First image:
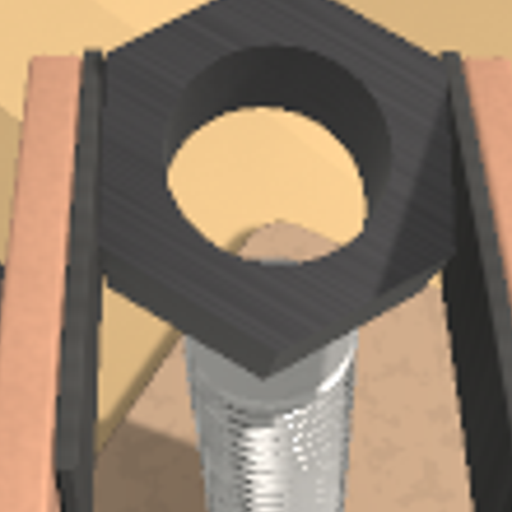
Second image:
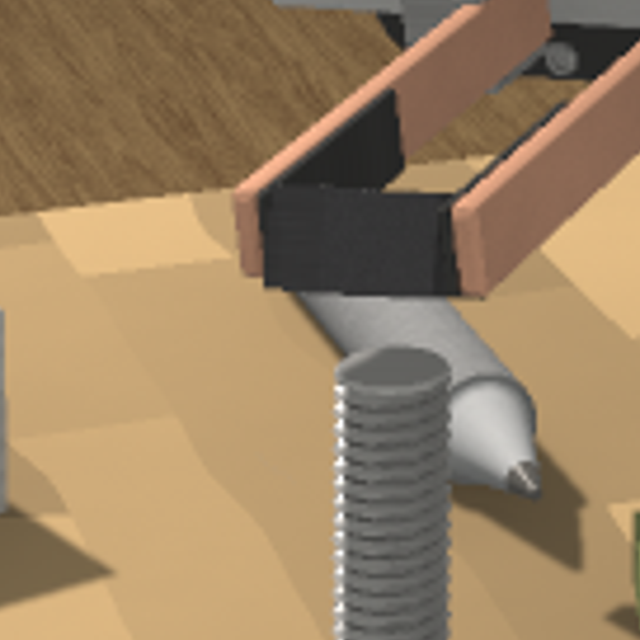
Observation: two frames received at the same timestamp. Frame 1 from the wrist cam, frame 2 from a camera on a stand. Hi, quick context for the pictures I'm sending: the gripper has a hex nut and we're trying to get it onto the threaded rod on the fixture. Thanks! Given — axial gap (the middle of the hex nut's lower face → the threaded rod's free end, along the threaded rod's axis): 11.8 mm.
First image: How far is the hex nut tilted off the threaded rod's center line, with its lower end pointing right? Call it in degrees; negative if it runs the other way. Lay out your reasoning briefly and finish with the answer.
Lower end at [264, 203]
10 mm back along its center line: [274, 166]
If it were straight, that would be at [260, 128]
The difference has a component of 11.7 px right
At about 13.19 px/mm, that's 11.7 / 13.19 = 0.9 mm
Its rear end leans asin(0.9 / 10) = 5° that way, so its lower end points left
=> -5

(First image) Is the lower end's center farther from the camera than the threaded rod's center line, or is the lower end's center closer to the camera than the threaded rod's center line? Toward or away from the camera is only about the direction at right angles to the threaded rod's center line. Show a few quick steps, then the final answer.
The first image: lower end at [264, 203], threaded rod at [270, 328]
The second image: lower end at [374, 294], threaded rod at [392, 366]
Let g be the gap along the axis, d the offset away from the first image's camera, and s the offset to the right in the first image
s ≈ 0.0 mm
In the first image it looks 10.3 mm out along the axis: 0.49 g + 0.87 d = 10.3
In the second image it looks 9.4 mm out along the axis: 0.93 g - 0.32 d + 0.18 s = 9.4
Solving: g = 11.9 mm, d = 5.1 mm
=> farther

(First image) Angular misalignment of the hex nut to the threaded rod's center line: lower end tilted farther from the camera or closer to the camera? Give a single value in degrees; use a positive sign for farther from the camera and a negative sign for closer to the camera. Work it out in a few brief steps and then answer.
If it were straight, the hex nut would be seen about 35° from end-on
It's seen about 17° from end-on
Its rear end leans 35 - 17 = 18° closer to the camera, so its lower end points farther from the camera
=> +18
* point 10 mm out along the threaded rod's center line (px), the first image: [267, 267]
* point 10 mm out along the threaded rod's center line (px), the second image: [393, 294]
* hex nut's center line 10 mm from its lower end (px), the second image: [381, 217]
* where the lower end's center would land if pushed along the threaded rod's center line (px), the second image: [374, 379]
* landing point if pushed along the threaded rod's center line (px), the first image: [267, 278]

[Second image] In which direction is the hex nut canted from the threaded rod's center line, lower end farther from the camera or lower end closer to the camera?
closer

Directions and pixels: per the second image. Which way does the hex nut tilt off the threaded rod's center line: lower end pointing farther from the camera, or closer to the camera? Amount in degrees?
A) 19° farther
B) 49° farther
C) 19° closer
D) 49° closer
C
